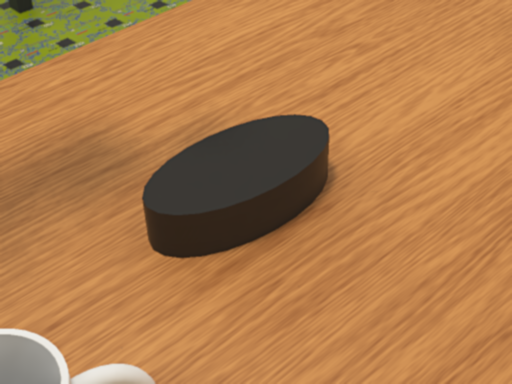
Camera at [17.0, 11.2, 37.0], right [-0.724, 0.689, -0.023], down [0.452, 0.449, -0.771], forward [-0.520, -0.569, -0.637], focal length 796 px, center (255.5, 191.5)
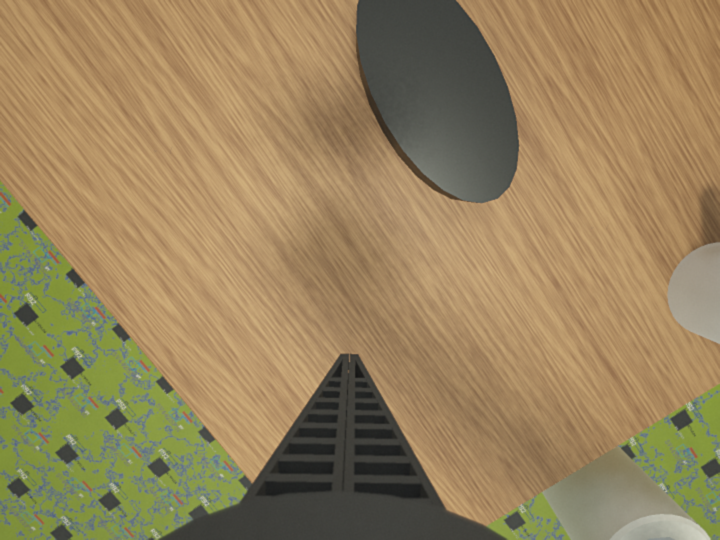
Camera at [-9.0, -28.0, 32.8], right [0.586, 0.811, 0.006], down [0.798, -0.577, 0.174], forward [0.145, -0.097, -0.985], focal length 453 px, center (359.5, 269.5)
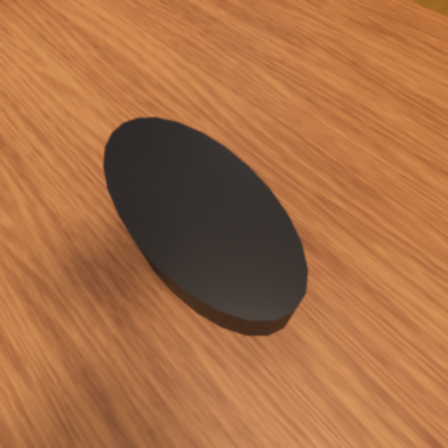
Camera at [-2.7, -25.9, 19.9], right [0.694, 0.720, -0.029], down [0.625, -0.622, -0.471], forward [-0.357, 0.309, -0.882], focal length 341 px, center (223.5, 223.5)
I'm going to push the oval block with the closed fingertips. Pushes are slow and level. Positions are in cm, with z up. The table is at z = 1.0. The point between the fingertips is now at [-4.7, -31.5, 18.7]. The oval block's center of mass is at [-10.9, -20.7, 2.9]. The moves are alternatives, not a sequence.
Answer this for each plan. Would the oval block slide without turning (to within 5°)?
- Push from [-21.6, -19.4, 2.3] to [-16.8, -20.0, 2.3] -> Yes.
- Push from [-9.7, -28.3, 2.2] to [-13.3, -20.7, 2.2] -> No.
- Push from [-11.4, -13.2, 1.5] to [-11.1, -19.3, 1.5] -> Yes.
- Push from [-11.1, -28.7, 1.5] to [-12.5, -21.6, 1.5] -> No.
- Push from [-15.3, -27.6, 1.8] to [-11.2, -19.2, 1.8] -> No.
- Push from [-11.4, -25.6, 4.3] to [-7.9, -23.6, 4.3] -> No.
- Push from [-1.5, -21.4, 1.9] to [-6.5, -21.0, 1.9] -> Yes.
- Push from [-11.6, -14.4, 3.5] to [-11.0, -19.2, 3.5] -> Yes.
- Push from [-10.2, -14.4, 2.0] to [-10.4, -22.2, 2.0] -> No.
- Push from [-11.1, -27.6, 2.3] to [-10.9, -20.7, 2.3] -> Yes.
